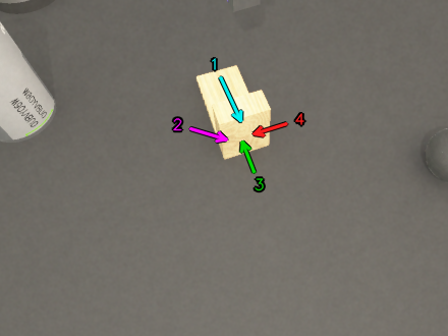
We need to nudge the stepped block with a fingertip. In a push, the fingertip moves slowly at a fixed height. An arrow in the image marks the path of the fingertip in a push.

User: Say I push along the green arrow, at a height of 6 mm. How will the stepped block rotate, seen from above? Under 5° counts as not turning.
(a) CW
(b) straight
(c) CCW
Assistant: b

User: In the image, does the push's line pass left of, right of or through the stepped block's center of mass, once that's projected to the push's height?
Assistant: Through it

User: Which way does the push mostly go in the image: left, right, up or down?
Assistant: up
